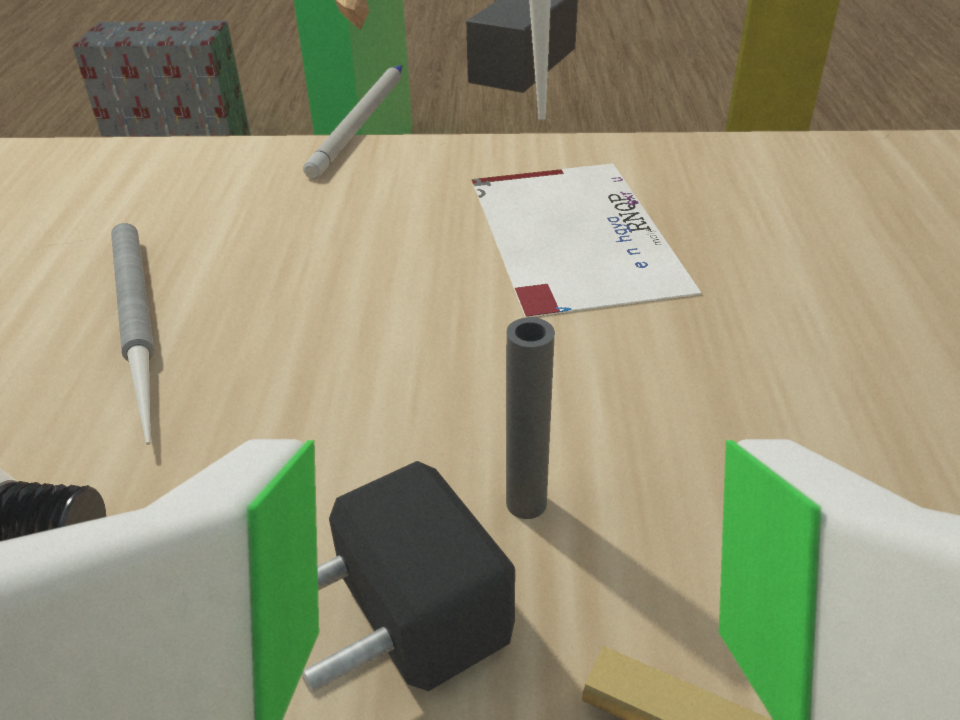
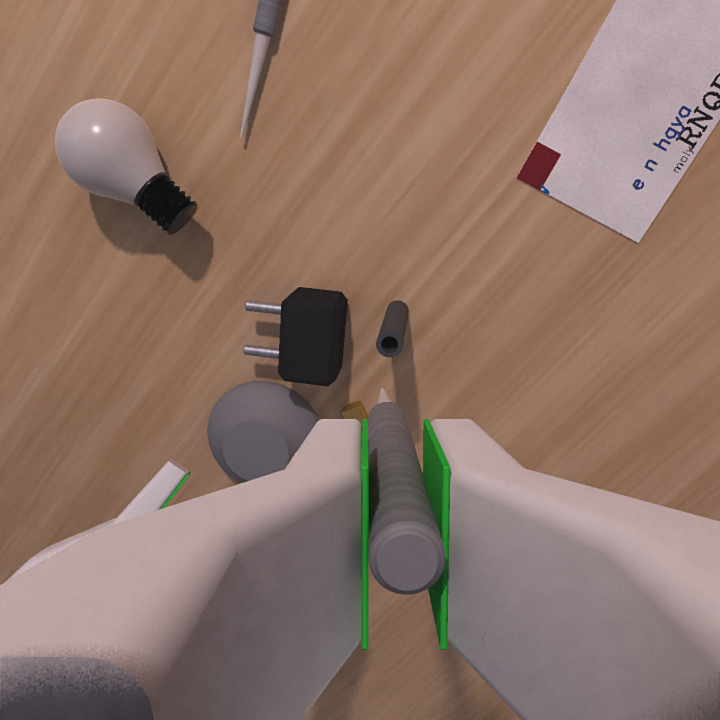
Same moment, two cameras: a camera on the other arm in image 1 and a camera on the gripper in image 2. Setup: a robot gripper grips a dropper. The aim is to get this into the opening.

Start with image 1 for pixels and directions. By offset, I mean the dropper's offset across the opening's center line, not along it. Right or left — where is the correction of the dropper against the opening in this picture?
Left
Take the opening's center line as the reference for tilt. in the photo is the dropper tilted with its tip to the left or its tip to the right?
right
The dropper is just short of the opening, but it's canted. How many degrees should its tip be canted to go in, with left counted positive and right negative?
+2.7°
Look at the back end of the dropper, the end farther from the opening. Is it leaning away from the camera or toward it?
Away
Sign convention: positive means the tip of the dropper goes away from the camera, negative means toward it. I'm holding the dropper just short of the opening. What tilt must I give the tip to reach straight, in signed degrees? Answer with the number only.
12.1
